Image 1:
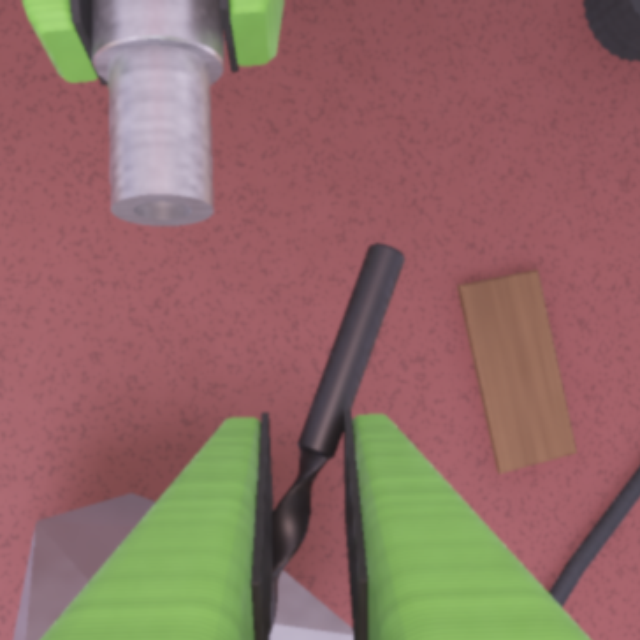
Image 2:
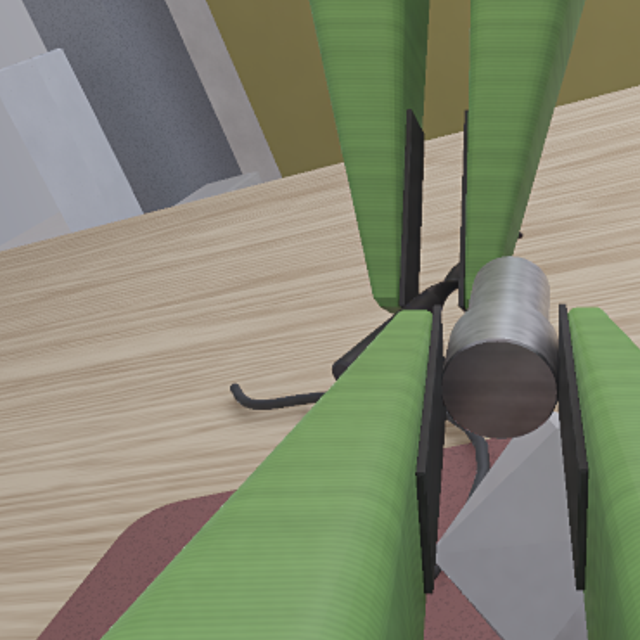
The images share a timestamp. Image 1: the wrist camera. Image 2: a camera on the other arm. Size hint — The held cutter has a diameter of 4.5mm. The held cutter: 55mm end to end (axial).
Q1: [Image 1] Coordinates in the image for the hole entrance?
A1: [162, 210]

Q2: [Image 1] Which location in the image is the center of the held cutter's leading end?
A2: [388, 249]

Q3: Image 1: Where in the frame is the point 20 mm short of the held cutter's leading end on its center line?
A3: [328, 414]

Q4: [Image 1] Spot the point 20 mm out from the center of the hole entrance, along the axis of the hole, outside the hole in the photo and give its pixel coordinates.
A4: [167, 409]

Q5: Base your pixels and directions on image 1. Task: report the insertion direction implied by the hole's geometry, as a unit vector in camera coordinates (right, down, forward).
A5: [-0.04, -0.99, 0.10]

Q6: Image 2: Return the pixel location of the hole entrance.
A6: [511, 291]

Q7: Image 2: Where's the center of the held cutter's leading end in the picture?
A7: [343, 375]

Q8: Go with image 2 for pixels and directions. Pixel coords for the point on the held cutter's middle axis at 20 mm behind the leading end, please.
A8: [415, 315]

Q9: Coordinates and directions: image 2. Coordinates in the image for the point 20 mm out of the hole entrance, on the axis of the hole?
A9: [519, 229]

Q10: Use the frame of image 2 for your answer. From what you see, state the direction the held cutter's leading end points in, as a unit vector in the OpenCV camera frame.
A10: [-0.42, 0.43, -0.80]

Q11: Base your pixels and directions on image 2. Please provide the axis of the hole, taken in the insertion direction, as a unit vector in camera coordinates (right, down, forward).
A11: [-0.05, 0.48, -0.87]

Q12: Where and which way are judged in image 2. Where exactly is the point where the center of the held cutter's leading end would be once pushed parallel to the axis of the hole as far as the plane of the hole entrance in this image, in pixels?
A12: [342, 378]

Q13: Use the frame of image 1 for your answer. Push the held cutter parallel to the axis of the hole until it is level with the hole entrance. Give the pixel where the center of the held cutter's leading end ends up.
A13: [387, 242]

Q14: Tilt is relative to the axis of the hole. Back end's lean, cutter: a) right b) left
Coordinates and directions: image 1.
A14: b

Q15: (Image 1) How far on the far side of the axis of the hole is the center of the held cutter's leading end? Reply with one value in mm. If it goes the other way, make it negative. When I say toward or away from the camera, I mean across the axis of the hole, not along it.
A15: +13.4

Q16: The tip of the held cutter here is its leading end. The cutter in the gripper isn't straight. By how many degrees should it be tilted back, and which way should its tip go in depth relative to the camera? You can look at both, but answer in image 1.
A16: 2°, tip away from the camera

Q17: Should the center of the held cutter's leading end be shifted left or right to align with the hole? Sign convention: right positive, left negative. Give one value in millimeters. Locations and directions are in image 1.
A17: -23.8

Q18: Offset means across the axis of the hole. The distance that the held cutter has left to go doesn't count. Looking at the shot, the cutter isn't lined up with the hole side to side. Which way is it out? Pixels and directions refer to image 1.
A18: Right
